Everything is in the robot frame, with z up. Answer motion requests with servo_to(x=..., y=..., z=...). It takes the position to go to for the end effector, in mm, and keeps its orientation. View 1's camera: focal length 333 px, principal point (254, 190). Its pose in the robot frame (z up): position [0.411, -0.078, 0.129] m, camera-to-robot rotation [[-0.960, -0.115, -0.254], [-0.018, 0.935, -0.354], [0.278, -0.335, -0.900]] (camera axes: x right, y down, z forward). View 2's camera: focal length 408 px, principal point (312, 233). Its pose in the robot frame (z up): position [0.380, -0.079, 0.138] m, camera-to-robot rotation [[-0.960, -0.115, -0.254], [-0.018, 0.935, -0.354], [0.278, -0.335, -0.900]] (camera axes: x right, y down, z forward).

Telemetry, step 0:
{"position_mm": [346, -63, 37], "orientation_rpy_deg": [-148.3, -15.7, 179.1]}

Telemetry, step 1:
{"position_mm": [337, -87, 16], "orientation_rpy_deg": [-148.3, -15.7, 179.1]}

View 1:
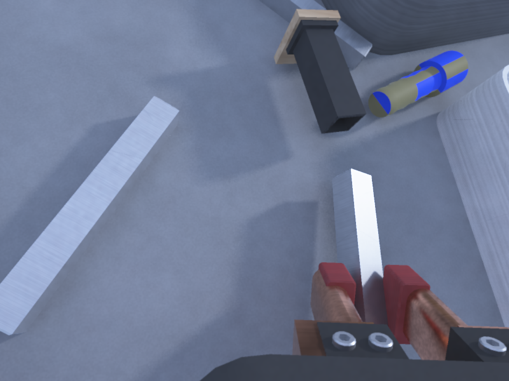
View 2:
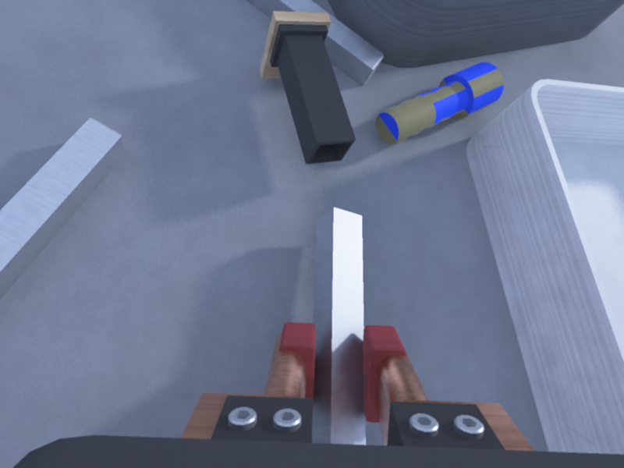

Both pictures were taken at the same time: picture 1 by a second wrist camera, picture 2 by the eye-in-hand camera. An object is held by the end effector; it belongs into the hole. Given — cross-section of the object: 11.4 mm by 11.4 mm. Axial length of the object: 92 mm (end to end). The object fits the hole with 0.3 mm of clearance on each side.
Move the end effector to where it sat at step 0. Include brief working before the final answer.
Now at [337, -87, 16]
Move by [9, 24, 21]
x: 337 + 9 = 346
y: -87 + 24 = -63
z: 16 + 21 = 37
Answer: servo_to(x=346, y=-63, z=37)
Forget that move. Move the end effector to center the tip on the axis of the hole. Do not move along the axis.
servo_to(x=336, y=-87, z=22)
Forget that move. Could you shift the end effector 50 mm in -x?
servo_to(x=287, y=-87, z=16)
